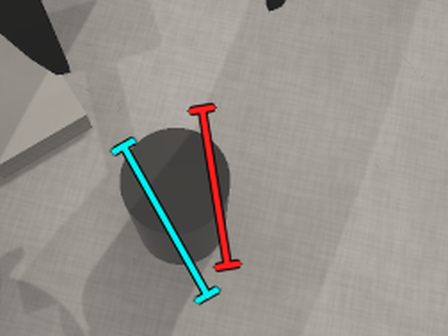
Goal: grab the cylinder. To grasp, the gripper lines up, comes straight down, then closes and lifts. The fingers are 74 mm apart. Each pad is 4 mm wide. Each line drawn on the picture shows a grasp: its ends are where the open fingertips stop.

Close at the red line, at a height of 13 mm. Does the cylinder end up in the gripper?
No
